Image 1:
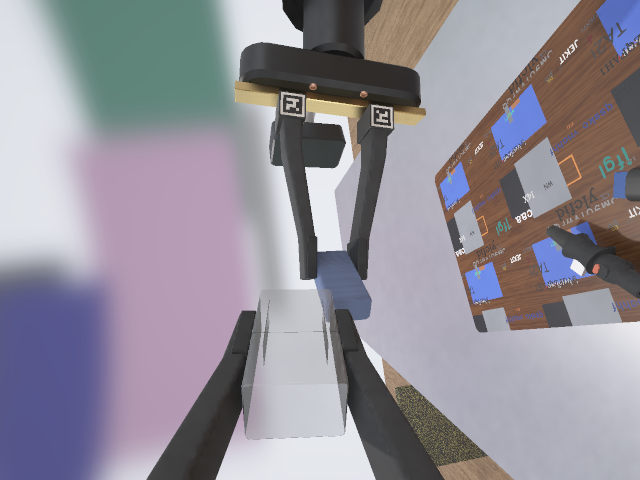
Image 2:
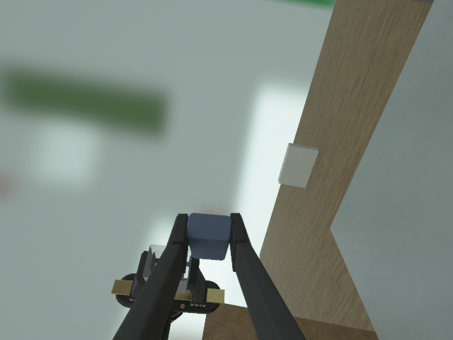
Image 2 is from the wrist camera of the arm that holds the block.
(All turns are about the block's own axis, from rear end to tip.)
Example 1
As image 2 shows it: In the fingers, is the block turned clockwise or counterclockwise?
clockwise
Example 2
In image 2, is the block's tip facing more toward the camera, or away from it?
away
